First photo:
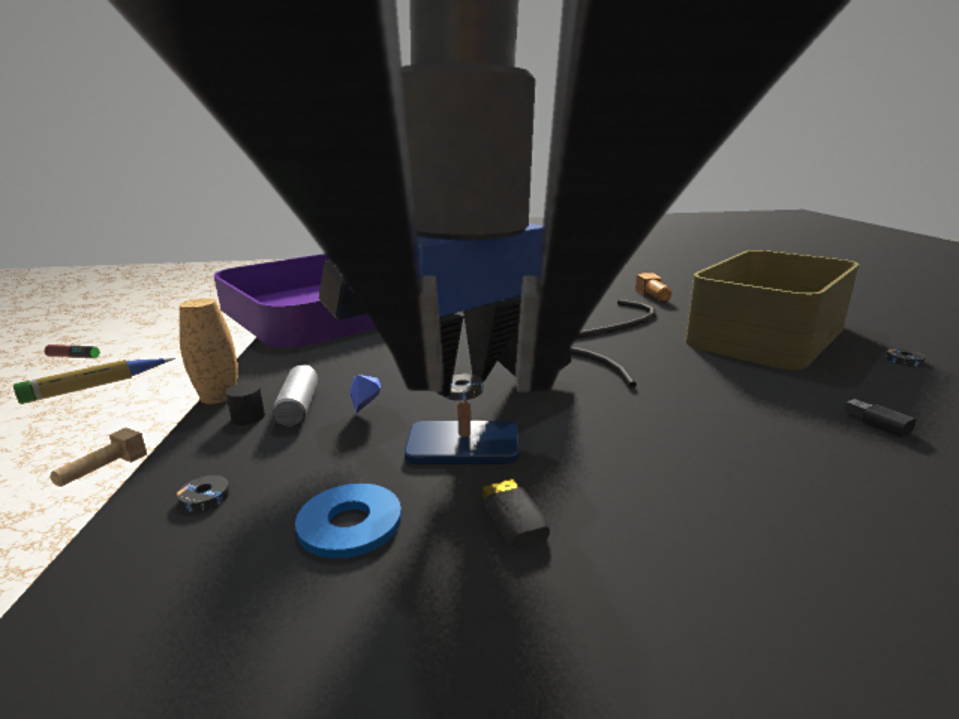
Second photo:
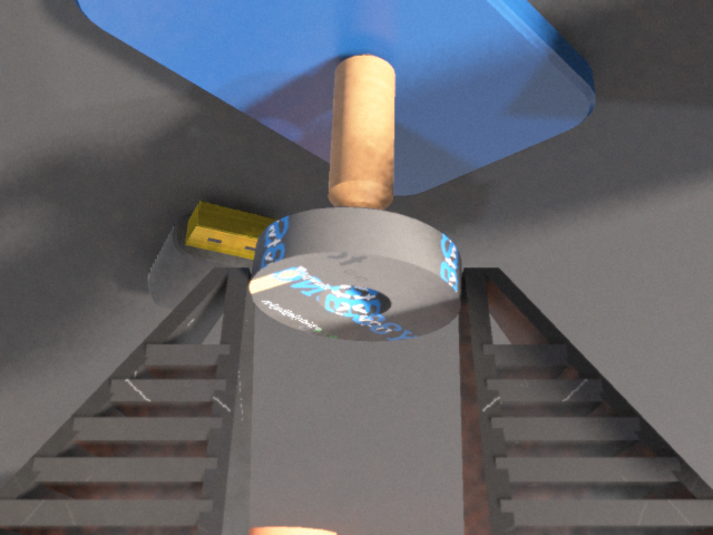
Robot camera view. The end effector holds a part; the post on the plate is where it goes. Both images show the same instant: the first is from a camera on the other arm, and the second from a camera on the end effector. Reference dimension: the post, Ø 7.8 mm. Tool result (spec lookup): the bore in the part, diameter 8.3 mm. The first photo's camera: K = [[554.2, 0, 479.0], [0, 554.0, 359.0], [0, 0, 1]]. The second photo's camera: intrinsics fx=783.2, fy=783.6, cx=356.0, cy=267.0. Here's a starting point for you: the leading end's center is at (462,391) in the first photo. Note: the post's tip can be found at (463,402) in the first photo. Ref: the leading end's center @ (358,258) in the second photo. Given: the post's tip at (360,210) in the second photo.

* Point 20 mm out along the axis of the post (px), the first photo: (462,370)
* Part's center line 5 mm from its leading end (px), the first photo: (461,383)
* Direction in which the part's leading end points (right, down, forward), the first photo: [0.07, 0.92, 0.39]
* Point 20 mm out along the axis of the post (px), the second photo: (354,372)
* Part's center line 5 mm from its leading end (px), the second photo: (354,298)
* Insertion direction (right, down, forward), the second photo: [0.03, -0.90, 0.43]
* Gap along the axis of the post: 6.7 mm
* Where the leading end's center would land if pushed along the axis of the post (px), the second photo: (360,207)
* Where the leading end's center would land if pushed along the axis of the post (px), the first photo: (463,402)
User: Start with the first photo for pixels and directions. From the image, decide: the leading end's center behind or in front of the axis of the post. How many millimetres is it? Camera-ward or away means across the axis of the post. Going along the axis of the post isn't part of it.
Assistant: 0.4 mm behind
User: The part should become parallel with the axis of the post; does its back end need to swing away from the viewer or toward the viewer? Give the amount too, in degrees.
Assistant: 1° away
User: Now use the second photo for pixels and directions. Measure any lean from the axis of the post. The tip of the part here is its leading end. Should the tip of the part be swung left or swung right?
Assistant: It should be swung left.
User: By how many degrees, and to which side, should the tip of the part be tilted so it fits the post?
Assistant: 3° to the left
